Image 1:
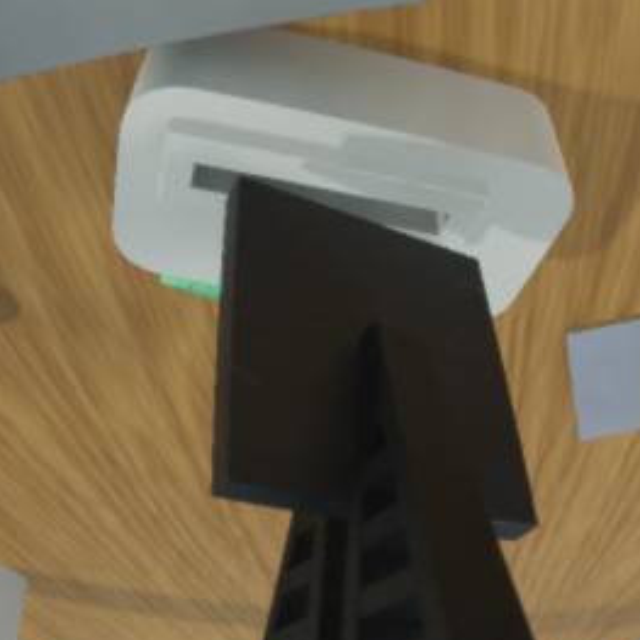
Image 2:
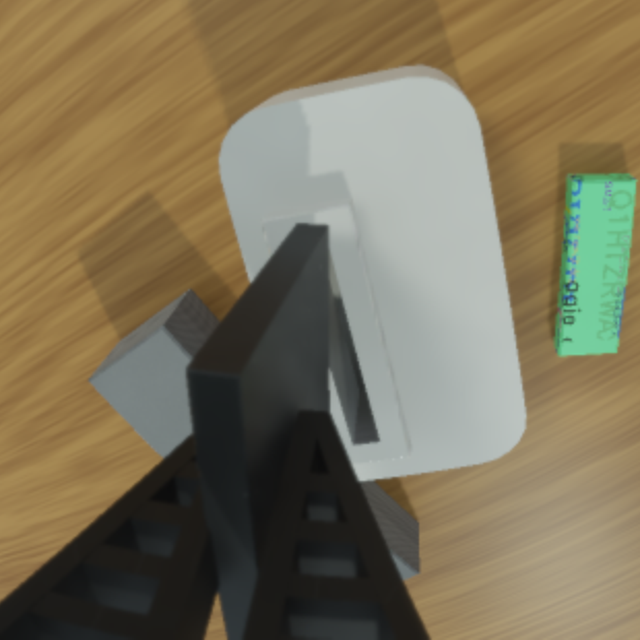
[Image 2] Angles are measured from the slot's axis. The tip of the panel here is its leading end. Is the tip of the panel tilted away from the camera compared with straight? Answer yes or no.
yes
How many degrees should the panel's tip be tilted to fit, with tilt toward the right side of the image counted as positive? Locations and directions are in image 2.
-3°
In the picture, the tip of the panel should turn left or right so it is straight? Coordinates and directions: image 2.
left
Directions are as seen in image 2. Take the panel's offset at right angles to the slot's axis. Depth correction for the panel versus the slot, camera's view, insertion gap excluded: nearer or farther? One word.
farther
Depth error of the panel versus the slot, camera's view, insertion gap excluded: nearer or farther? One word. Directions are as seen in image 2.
nearer
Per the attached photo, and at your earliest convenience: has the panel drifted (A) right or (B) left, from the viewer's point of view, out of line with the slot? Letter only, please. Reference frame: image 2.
B
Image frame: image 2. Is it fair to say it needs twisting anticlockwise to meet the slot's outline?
Yes
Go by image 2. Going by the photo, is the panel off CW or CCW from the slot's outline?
It's off 13° CW.
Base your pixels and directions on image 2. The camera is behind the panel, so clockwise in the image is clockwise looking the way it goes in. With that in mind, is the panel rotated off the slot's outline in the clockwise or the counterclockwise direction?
It's rotated off in the clockwise direction.
